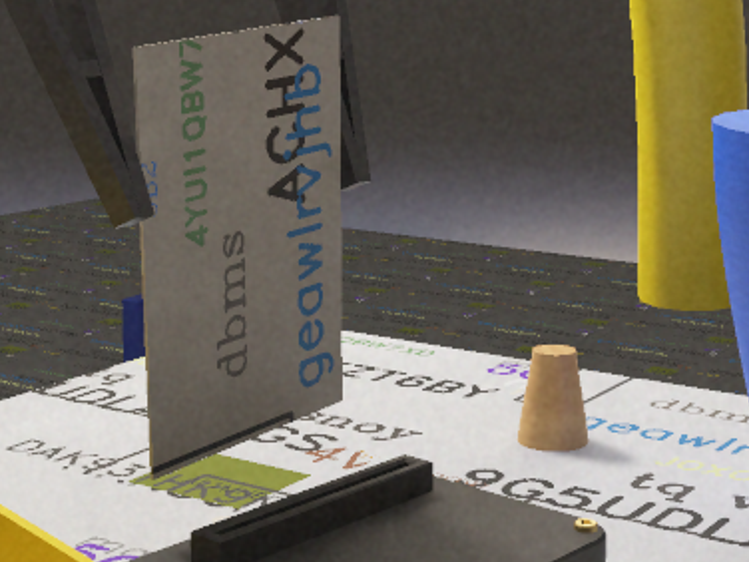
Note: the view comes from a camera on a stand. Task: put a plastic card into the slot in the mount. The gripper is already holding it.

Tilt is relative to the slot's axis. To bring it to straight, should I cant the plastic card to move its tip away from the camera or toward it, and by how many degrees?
Tip toward the camera, 6°

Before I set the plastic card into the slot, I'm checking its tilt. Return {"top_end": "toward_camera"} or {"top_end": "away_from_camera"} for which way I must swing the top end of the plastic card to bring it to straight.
{"top_end": "away_from_camera"}

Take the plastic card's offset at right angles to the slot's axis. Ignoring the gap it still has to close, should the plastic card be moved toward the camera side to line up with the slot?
Yes

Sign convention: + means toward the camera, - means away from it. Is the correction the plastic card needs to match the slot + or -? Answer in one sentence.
The correction is +.

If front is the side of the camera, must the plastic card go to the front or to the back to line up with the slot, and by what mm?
To the front, 14.6 mm.

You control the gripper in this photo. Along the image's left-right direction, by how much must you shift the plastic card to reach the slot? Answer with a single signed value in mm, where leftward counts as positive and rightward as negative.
-13.7 mm
